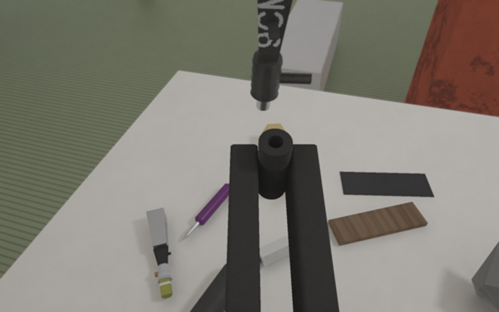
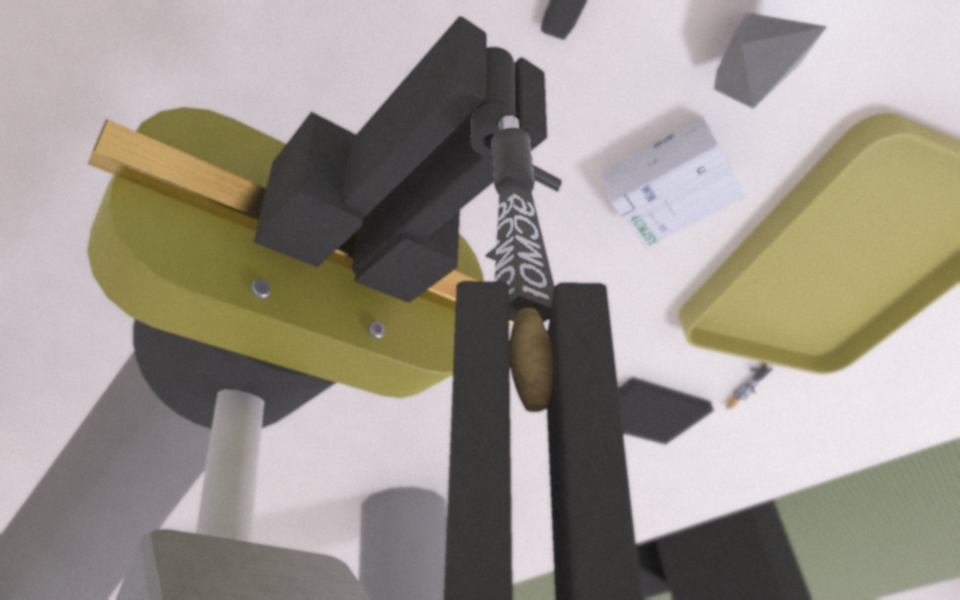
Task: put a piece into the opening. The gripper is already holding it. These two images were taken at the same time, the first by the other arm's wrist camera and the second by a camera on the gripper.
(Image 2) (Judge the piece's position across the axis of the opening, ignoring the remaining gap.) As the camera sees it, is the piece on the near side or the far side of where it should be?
the near side
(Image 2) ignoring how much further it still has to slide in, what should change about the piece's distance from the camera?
make it farther
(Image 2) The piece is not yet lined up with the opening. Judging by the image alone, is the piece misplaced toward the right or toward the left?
Toward the right
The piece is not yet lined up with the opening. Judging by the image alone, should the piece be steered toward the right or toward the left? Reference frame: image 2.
Toward the left
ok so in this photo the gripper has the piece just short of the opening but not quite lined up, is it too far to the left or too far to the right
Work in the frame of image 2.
too far to the right
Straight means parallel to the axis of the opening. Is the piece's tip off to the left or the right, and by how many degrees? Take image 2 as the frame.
The left, 3°
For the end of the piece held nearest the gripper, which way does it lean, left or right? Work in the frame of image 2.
right
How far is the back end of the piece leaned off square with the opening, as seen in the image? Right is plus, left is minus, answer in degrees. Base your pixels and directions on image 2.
3°
